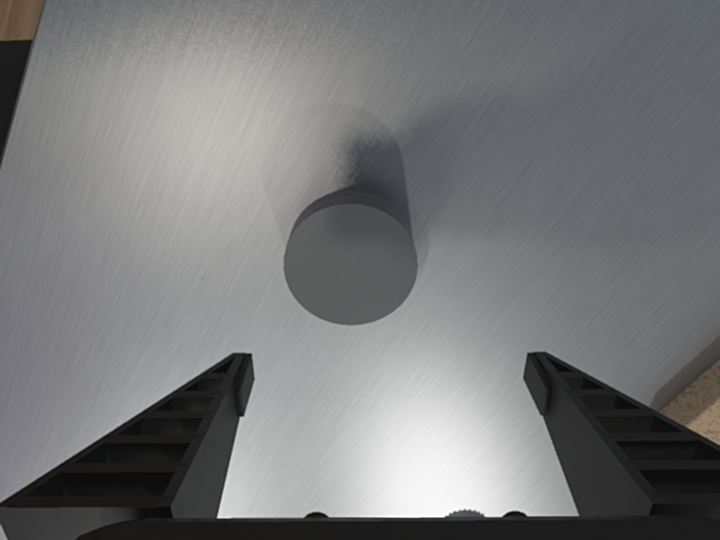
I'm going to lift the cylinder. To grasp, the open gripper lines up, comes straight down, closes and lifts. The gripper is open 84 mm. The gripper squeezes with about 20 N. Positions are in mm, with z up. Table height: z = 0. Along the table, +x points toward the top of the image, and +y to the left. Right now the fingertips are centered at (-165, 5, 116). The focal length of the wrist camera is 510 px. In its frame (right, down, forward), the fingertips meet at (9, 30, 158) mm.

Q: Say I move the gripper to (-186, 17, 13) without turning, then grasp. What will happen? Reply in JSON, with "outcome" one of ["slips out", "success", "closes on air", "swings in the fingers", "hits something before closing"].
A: {"outcome": "success"}

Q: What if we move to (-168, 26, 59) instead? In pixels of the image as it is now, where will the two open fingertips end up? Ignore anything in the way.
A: (227, 290) and (431, 290)

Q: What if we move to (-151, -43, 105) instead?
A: (405, 309) and (669, 308)

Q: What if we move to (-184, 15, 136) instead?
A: (210, 464) and (499, 463)

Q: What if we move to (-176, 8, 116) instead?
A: (246, 396) and (508, 395)
